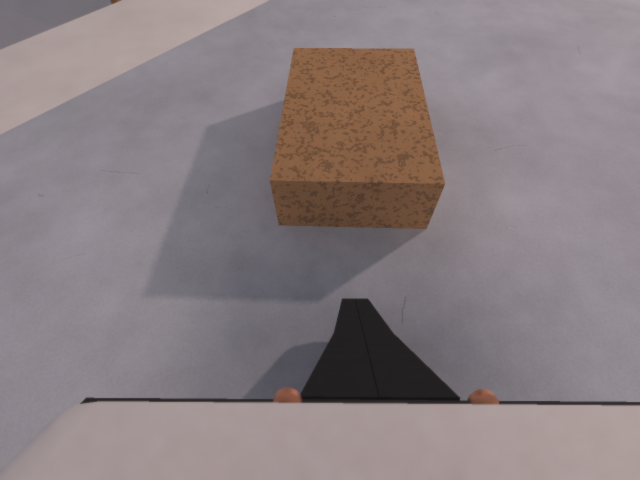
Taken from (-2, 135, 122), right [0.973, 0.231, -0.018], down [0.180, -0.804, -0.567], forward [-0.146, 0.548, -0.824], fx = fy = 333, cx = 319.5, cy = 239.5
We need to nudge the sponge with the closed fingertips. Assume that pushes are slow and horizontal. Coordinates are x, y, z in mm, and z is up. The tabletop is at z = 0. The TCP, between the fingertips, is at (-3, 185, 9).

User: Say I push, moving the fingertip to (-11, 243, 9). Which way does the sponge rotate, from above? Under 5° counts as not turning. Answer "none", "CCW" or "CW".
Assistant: none

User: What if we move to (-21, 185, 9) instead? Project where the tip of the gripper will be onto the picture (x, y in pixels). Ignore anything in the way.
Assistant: (306, 296)

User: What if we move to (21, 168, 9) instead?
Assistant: (417, 368)
